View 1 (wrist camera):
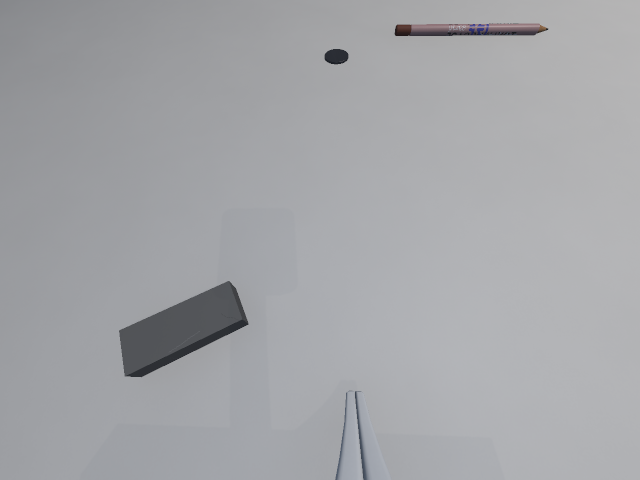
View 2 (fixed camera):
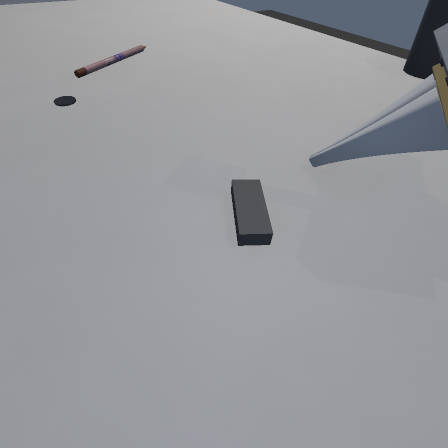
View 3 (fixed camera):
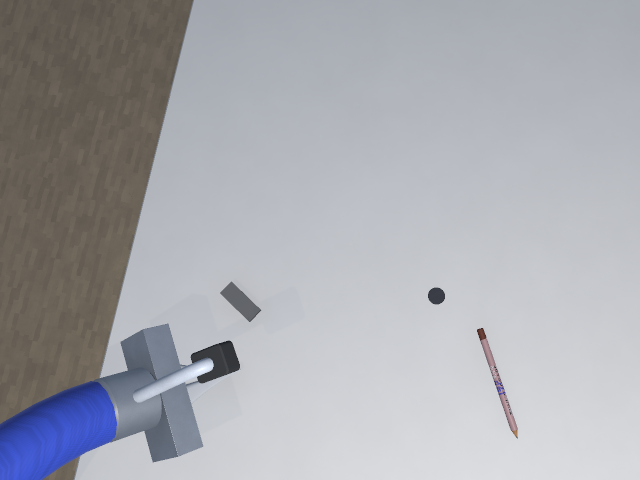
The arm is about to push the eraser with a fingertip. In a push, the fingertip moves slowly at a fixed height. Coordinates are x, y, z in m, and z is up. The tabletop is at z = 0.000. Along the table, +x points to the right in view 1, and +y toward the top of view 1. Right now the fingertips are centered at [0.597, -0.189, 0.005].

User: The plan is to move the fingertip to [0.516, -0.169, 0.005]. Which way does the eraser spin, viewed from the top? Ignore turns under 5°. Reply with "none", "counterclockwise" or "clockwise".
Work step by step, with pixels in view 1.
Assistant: The push goes from [354, 397] to [169, 346].
In view 1, it goes mostly left.
The center of mass is at [186, 327].
The push's line passes below the center of mass.
Pushing left, below the center of mass, turns it clockwise.
Answer: clockwise
